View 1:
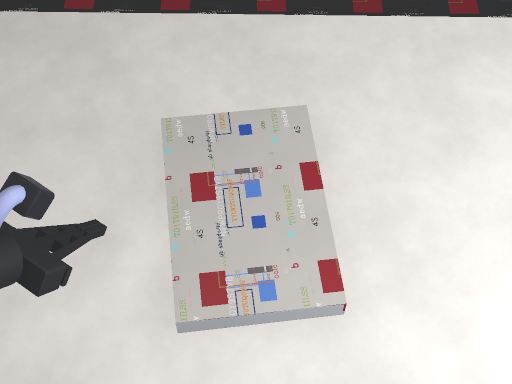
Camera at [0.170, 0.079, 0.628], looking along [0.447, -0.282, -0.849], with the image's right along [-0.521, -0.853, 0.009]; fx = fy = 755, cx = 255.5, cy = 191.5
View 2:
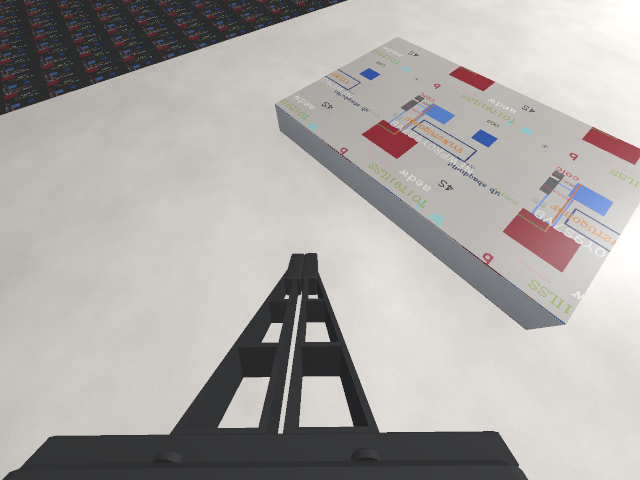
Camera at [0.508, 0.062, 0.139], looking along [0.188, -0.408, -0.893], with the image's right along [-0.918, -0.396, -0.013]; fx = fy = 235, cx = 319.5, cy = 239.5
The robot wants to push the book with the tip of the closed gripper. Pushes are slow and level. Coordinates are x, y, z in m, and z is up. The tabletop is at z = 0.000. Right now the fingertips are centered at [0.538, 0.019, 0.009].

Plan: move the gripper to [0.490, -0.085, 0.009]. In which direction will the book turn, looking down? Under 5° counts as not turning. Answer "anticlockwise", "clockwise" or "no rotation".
no rotation
